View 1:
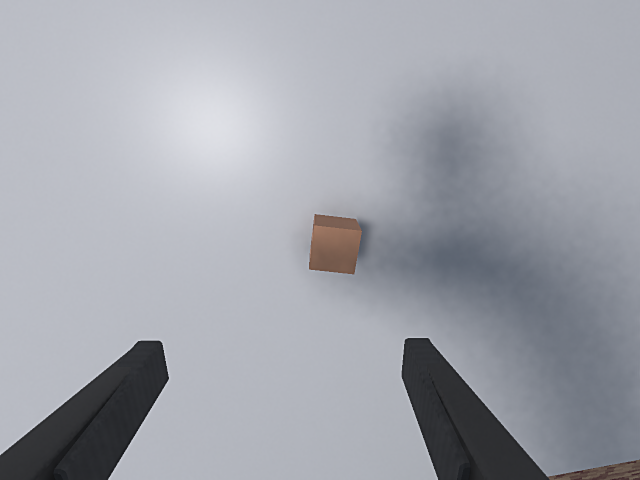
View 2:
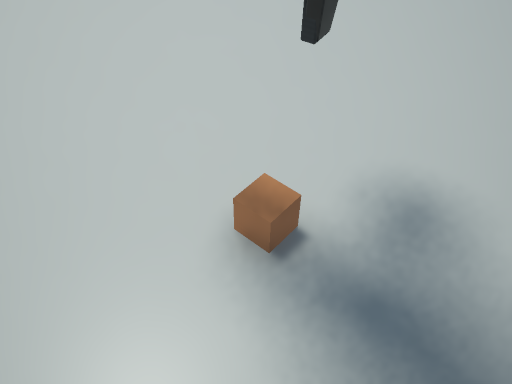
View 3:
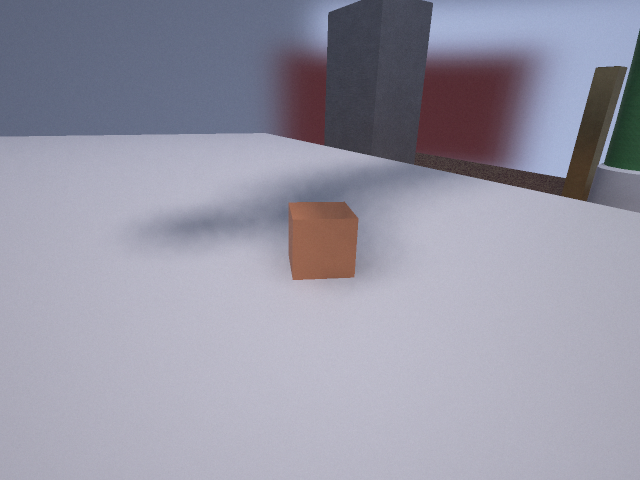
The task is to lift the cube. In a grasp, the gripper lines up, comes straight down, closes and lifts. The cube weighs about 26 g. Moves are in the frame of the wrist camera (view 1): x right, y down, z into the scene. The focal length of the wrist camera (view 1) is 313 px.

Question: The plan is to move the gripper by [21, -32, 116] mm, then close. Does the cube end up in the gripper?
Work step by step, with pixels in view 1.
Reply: Open fingertips: [282, 246] and [388, 246]
Their height above the table: 22 mm
Way in: clear.
The fingers overlap it by 9 mm from their tips.
Width at the pads: 31 mm
Once gripped, the pads press on it about 5° from head-on.
Weight: about 26 g
Center of mass: [333, 243], 0 mm horizontally from the middle of where it's gripped
The pads can hold that.
Answer: Yes.

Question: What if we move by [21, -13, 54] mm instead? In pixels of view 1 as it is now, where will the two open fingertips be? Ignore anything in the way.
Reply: [266, 289] and [416, 287]

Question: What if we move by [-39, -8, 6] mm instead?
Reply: [57, 327] and [279, 325]

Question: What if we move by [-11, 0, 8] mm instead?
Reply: [143, 351] and [361, 349]

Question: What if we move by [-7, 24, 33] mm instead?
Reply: [187, 387] and [363, 385]

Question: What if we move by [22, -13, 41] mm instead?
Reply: [263, 294] and [428, 292]

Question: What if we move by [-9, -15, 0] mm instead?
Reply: [137, 312] and [373, 310]

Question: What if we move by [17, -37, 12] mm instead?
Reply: [233, 239] and [442, 238]

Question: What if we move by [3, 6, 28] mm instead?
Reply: [209, 349] and [392, 347]
